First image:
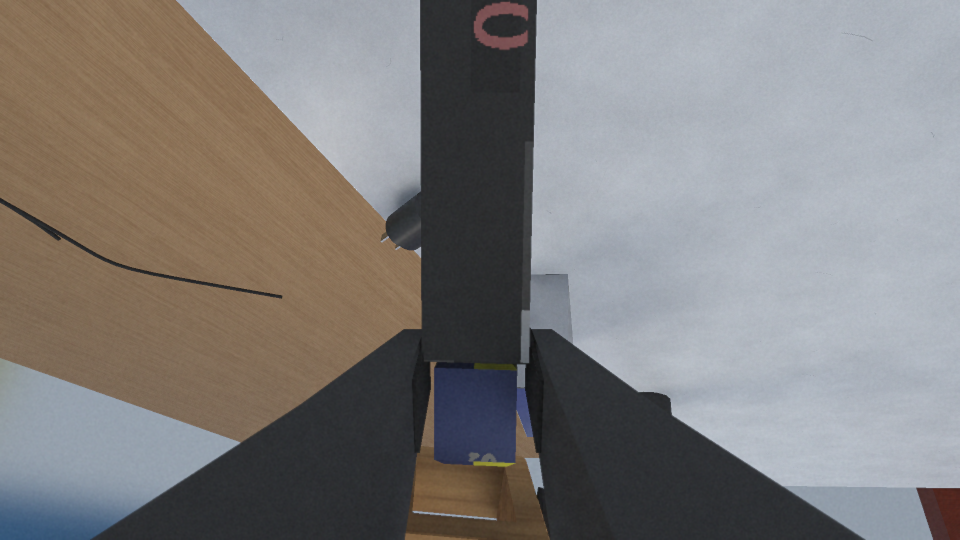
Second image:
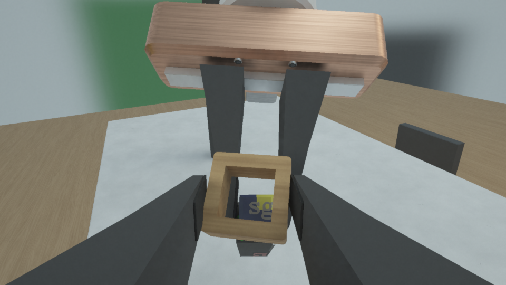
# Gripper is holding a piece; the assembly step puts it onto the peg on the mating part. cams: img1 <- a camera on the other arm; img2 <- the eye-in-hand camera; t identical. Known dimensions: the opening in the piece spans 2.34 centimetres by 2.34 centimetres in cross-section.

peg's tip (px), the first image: (477, 450)
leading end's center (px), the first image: (463, 487)
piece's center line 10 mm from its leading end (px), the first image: (457, 524)
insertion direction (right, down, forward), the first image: [0.01, -0.99, -0.13]
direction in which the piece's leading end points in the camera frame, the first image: [0.14, -0.98, -0.14]
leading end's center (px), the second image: (251, 201)
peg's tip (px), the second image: (257, 211)
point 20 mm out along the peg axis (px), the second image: (258, 201)
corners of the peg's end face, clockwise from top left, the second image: (243, 197), (271, 197), (272, 226), (242, 226)
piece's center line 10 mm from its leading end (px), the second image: (248, 195)
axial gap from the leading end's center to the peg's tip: 8.0 mm
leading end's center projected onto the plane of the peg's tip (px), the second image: (251, 205)
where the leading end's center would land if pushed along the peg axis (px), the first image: (463, 456)

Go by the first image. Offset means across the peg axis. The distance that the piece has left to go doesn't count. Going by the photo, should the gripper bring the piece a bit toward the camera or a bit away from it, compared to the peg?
A bit away from the camera, 3.0 mm.

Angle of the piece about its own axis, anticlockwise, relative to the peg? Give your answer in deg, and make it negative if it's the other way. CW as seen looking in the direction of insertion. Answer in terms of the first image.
-8

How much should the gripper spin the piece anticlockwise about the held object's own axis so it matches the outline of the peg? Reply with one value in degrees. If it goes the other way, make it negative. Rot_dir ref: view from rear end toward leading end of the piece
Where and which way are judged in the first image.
+8

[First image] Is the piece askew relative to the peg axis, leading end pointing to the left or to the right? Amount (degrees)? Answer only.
8° right

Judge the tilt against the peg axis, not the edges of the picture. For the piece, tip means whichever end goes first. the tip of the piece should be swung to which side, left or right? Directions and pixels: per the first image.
left

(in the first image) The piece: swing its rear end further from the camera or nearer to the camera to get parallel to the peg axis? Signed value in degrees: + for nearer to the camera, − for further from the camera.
+1

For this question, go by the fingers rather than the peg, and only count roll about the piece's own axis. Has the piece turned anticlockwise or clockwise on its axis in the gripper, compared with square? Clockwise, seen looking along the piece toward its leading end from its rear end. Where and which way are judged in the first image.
clockwise

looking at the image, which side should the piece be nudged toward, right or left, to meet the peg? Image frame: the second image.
right
